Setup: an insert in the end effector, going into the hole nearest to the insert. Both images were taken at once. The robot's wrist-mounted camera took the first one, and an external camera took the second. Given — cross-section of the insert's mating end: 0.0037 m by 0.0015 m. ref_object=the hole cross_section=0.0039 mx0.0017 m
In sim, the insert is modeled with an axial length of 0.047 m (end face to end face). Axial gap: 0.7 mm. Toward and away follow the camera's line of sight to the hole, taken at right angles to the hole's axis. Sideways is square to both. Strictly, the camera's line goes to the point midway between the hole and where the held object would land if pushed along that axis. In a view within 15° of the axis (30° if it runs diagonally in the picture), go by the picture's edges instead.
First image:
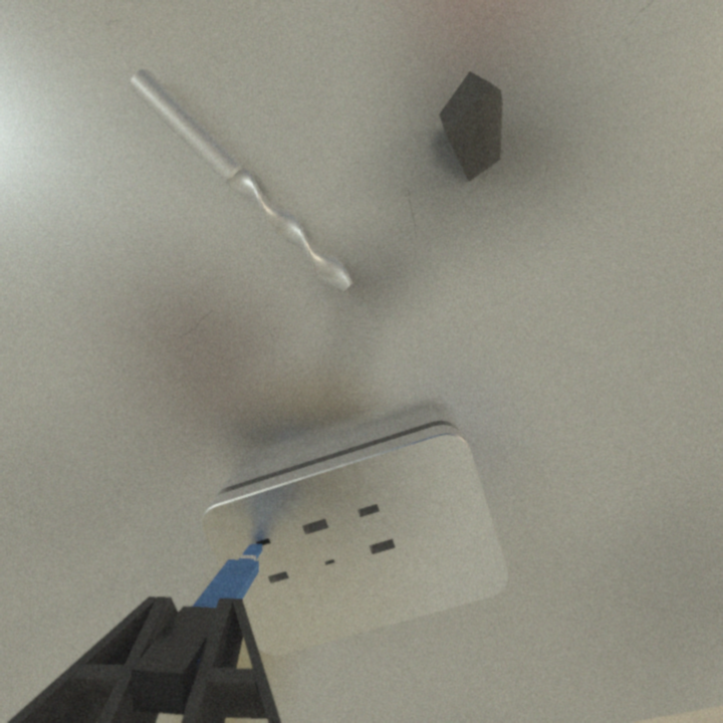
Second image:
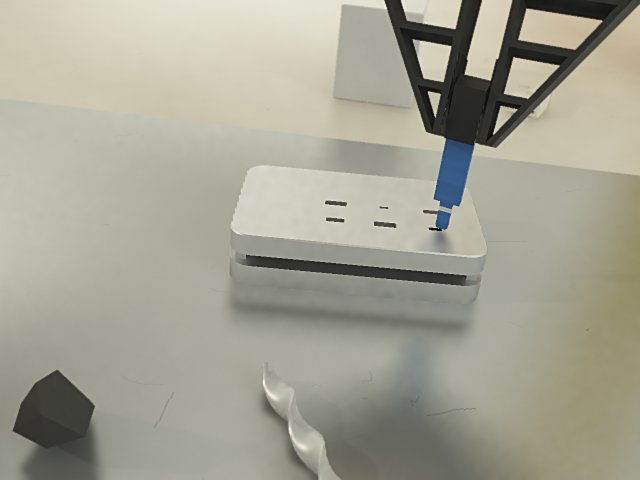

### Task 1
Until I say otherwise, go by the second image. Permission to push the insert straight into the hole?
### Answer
Not yet. Swing the insert's rear end 10° to the far side, pivoting on its tip. Roll it 19° counterclockwise, as seen from its rear end. Move the insert 0.16 cm left. Then push it straight in.

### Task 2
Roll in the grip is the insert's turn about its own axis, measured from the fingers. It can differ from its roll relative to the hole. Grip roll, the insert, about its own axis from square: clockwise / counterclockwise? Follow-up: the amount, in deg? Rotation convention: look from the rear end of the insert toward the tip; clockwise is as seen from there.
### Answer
0°
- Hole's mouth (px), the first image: [263, 542]
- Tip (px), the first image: [256, 546]
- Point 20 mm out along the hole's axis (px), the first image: [239, 599]
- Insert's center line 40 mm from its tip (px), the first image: [179, 659]
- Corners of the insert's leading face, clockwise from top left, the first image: [251, 543], [262, 544], [262, 548], [251, 547]
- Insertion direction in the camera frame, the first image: [0.02, -0.19, 0.98]
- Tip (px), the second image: [441, 227]
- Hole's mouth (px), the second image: [435, 229]
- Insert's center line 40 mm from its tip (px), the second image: [468, 106]
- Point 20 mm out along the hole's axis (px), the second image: [446, 166]
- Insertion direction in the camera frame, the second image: [-0.08, 0.86, 0.50]
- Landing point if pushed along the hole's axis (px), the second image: [440, 229]
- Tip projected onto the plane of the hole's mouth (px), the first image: [257, 544]
